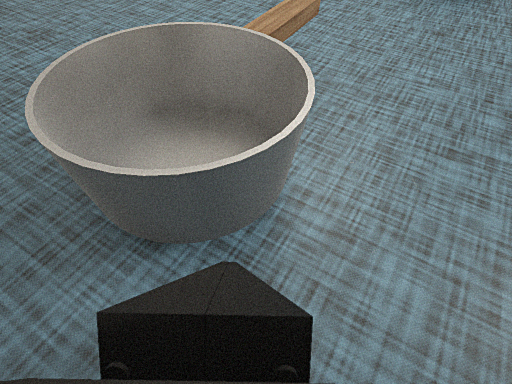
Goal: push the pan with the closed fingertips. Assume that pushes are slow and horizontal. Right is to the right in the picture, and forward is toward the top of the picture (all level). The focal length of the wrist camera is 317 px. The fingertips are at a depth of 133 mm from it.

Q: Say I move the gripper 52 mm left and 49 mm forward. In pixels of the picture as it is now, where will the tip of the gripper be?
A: [133, 190]

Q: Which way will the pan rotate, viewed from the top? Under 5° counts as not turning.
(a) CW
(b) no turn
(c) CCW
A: a
